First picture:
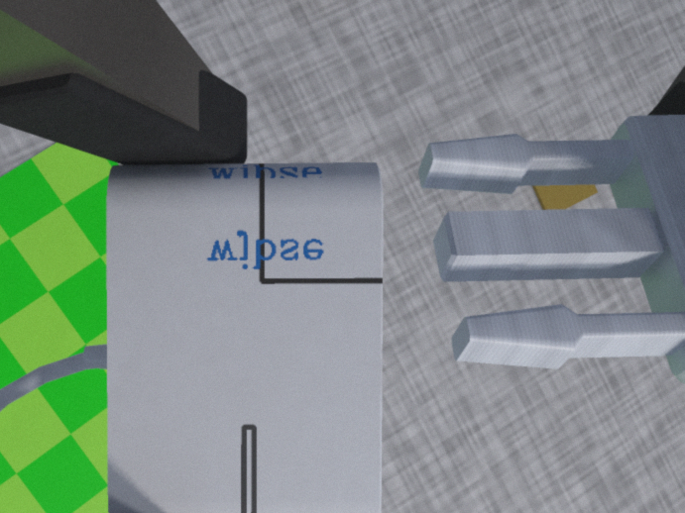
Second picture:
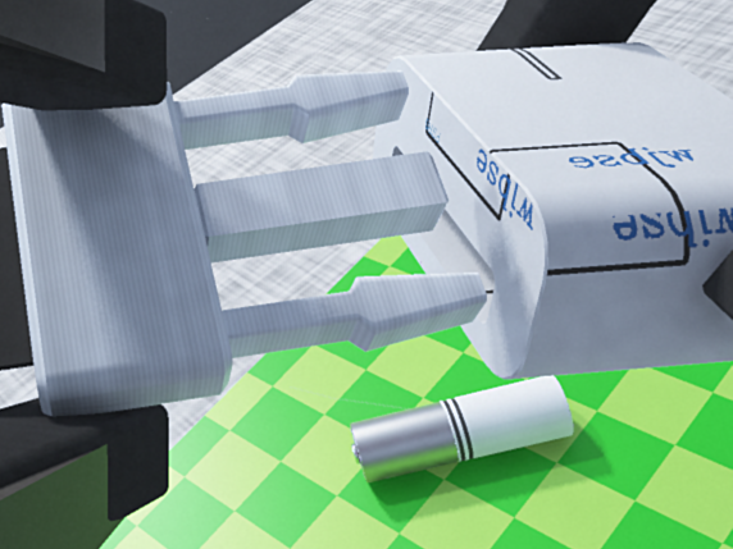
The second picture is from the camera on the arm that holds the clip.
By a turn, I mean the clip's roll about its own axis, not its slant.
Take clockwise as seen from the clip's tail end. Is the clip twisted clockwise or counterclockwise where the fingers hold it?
Counterclockwise
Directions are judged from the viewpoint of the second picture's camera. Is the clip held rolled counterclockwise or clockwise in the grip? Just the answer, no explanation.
Counterclockwise
